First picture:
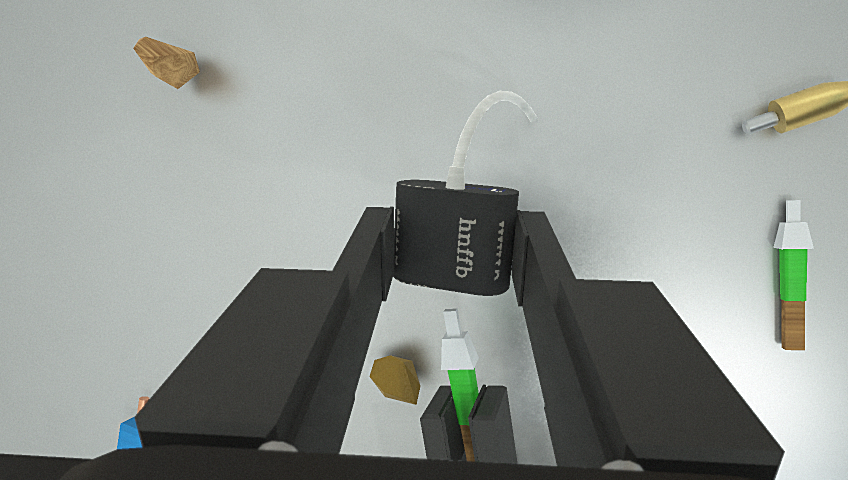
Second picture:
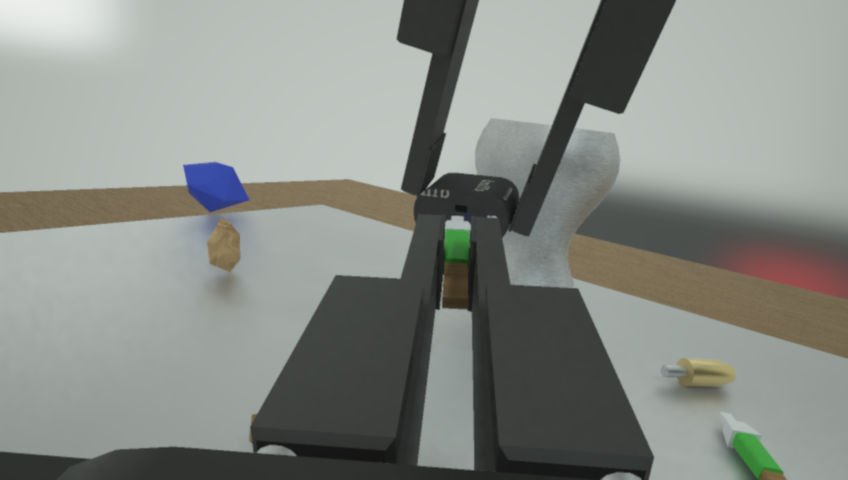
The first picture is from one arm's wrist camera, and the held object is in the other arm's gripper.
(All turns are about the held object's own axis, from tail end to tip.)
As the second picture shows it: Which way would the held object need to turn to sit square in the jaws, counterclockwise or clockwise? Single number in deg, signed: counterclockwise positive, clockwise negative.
0
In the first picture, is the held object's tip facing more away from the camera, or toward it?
Toward
